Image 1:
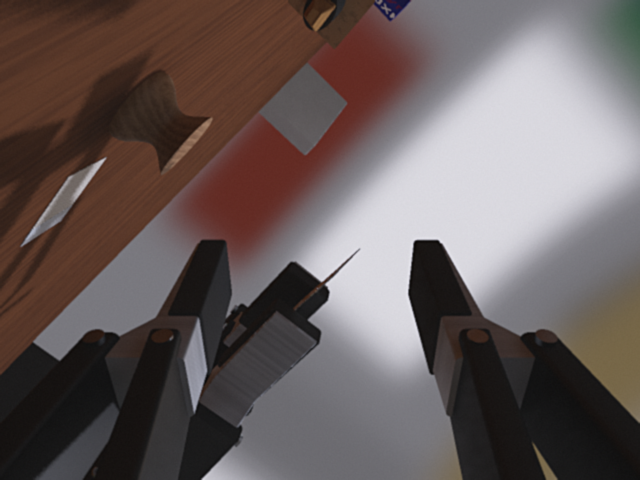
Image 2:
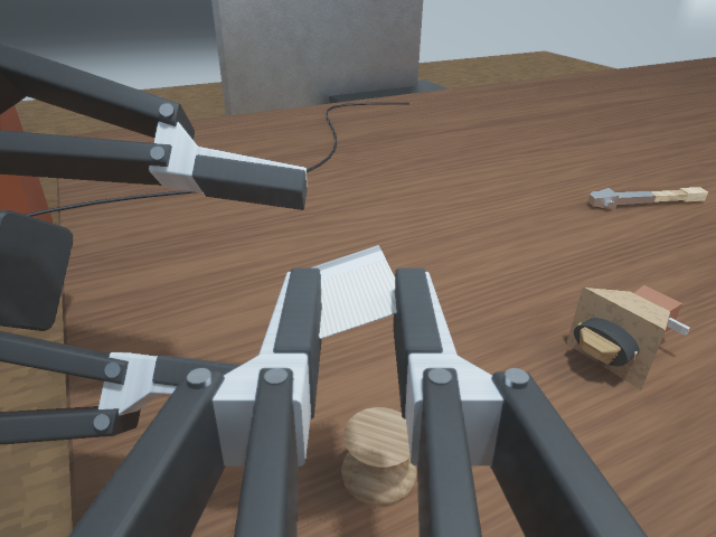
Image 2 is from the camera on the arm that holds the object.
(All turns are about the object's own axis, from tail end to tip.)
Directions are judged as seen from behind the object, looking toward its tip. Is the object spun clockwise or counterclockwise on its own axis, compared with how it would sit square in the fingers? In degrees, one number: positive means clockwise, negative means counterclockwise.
-15

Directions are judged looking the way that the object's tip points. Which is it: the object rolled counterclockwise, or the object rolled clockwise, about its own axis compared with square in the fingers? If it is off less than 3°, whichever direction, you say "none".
counterclockwise

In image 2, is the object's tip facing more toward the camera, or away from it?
away

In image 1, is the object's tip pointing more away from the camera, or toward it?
toward

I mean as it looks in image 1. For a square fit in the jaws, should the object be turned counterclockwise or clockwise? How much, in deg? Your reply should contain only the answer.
15° counterclockwise
